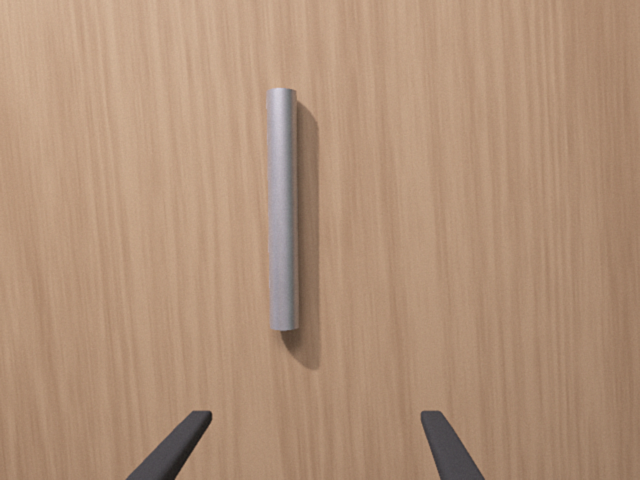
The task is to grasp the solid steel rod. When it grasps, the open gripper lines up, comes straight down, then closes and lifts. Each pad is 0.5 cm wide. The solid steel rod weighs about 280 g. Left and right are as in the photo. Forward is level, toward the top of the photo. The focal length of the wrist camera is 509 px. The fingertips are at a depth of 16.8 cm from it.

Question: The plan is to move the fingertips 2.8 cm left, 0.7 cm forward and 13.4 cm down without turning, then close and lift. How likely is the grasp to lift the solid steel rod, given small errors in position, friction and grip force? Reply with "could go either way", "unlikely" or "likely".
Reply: unlikely

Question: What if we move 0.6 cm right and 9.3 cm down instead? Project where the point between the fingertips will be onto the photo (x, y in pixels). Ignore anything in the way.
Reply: (338, 343)

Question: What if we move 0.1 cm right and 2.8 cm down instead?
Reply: (323, 387)

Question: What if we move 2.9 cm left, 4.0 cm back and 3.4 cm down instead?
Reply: (249, 477)

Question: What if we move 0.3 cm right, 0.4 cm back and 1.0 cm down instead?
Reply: (326, 416)

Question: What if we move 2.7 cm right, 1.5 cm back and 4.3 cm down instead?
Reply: (388, 411)

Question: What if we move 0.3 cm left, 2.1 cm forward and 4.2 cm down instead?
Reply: (313, 326)

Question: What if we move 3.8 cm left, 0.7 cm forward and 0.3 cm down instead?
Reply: (205, 390)
